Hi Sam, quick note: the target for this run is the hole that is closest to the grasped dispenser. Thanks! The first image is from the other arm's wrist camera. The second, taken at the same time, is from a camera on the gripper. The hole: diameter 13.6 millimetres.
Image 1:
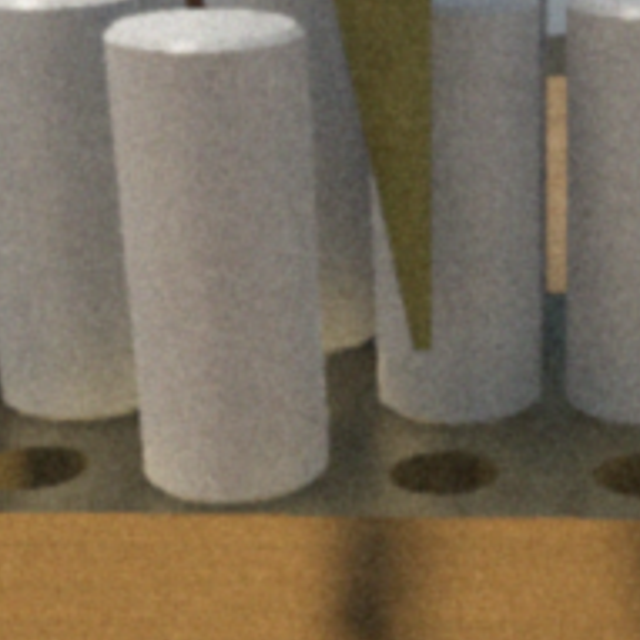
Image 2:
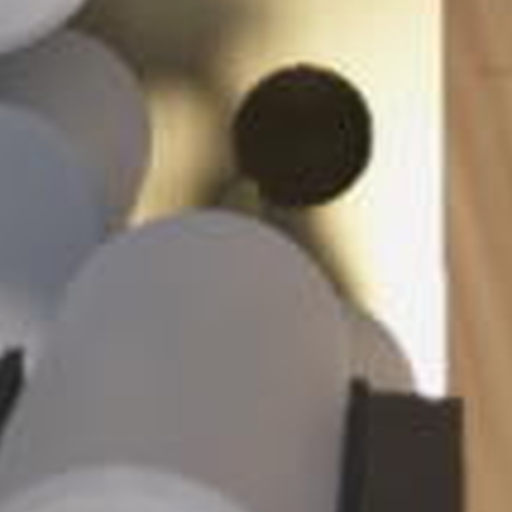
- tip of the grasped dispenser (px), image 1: [422, 349]
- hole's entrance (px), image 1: [444, 472]
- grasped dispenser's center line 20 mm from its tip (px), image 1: [404, 187]
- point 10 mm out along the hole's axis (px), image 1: [442, 396]
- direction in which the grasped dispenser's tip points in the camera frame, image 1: [0.07, 0.94, 0.34]
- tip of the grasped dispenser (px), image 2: [245, 191]
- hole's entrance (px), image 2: [304, 136]
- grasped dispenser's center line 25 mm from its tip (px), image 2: [223, 272]
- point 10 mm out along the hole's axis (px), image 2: [304, 152]
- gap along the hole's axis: 14.1 mm
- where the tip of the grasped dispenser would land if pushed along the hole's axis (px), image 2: [248, 166]
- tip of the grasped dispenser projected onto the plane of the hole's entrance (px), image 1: [426, 455]
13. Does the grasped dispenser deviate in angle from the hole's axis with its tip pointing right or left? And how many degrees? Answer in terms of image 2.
3° right
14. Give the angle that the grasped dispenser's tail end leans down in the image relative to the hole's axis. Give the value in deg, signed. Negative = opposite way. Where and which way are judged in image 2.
5
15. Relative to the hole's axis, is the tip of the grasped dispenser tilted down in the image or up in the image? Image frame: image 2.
up
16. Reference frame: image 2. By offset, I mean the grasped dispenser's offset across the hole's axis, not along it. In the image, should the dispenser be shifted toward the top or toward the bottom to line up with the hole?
Toward the top
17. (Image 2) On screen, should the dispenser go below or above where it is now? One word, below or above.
above
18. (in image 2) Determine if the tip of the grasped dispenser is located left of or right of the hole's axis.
left
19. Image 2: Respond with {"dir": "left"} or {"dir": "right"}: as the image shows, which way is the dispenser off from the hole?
{"dir": "left"}
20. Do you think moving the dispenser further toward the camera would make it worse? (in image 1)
No
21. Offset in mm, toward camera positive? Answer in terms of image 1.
-5.5 mm
